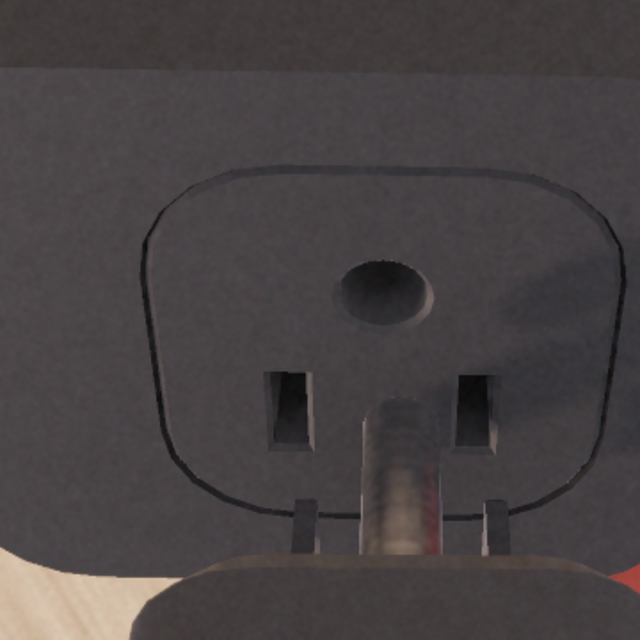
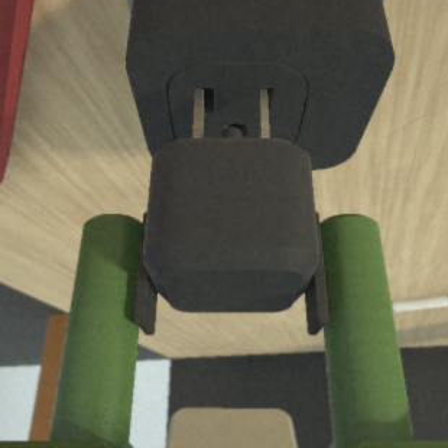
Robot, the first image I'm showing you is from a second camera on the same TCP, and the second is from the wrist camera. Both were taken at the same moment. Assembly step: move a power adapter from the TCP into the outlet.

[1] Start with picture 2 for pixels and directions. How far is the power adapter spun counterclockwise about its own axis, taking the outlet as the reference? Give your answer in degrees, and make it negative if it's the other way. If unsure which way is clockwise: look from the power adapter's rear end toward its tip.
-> 1

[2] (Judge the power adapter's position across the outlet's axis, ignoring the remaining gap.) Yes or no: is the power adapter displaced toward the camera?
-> Yes

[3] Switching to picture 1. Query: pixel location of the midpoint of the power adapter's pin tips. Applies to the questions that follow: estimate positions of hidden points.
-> (401, 476)

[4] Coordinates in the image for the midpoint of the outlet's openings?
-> (382, 362)

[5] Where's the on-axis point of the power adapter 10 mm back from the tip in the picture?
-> (400, 609)

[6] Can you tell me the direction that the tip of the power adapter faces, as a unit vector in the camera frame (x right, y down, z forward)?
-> [0.01, -0.60, 0.80]

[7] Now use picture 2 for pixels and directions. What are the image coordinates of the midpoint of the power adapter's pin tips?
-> (231, 114)

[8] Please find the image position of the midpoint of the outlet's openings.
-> (236, 116)

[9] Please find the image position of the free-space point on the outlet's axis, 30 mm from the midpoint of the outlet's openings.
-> (238, 236)

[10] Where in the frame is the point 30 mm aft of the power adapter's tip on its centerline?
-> (231, 245)

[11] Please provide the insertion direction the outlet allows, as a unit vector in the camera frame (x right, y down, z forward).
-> [-0.01, -0.90, 0.44]

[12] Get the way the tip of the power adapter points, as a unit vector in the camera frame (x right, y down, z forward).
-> [0.00, -0.90, 0.44]

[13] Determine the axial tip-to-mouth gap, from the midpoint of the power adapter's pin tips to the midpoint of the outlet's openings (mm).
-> 4.5 mm

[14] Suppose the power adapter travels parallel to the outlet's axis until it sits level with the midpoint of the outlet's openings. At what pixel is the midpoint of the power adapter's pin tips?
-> (231, 98)

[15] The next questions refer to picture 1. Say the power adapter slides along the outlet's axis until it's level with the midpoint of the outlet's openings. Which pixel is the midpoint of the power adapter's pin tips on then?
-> (402, 423)
